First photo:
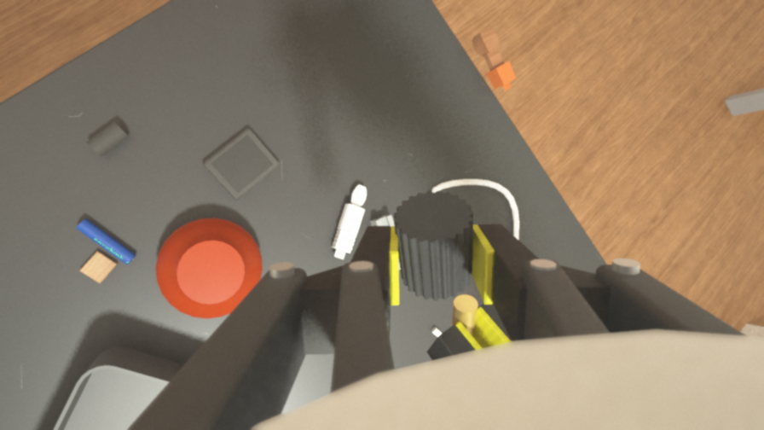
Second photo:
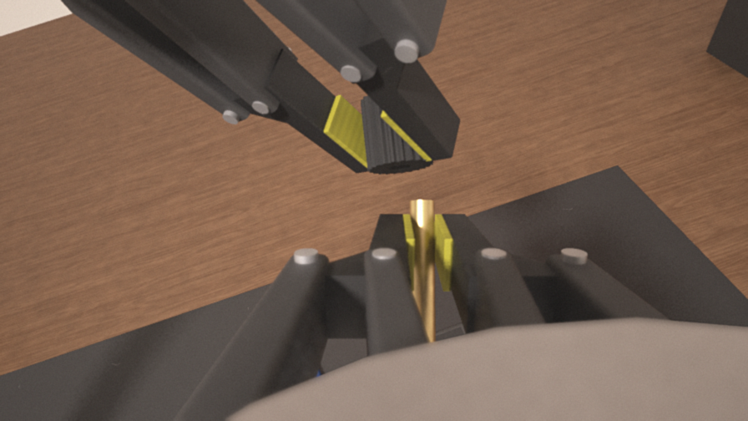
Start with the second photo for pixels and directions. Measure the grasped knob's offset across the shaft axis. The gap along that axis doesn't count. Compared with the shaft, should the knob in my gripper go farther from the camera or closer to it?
It should go closer to the camera.
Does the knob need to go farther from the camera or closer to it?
Closer to the camera, by 6.5 mm.
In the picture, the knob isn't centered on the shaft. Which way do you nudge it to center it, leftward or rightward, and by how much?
Rightward, 6.2 mm
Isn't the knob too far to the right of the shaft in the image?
No
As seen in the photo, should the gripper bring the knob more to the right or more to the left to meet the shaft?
It should bring it more to the right.
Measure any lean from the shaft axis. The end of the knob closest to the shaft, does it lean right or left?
It leans right.
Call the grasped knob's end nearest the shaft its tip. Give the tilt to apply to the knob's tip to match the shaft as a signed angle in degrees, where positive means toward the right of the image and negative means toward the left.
-6°
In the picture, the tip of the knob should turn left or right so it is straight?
left
